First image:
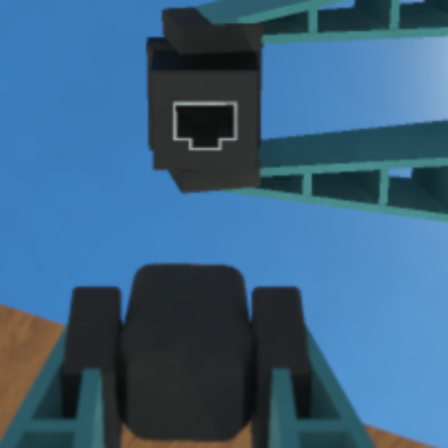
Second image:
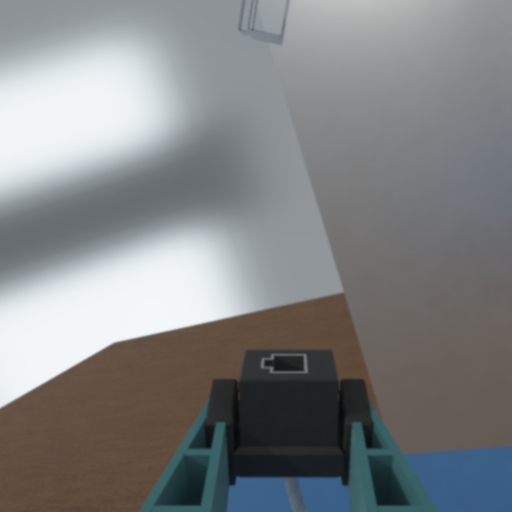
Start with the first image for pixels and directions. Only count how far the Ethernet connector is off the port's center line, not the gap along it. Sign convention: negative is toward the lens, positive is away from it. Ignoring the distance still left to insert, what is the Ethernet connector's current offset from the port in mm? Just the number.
4.8
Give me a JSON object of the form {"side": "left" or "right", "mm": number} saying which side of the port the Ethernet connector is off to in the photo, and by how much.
{"side": "left", "mm": 3.2}
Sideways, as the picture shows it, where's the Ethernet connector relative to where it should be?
Too far left
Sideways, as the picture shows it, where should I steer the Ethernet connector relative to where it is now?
Further right
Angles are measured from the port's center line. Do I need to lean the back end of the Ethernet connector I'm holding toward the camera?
No.
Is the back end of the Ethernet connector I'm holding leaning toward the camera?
Yes.
